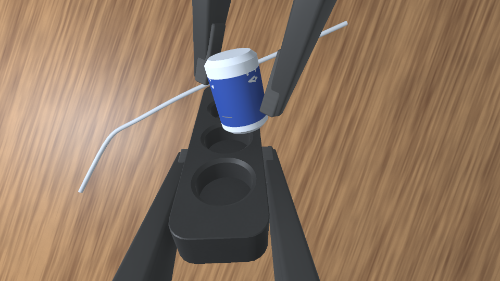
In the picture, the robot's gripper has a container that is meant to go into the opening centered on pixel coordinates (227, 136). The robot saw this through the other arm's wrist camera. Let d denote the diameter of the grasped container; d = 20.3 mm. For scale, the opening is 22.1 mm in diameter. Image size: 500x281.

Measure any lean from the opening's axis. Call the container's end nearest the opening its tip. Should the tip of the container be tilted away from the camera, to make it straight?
Yes
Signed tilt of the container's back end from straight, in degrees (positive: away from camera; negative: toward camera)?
+7°
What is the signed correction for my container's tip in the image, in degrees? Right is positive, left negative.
-10°
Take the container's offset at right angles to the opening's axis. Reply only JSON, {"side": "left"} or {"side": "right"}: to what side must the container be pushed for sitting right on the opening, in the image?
{"side": "left"}
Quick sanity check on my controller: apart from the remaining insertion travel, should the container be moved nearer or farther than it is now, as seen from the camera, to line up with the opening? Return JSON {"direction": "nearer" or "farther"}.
{"direction": "farther"}
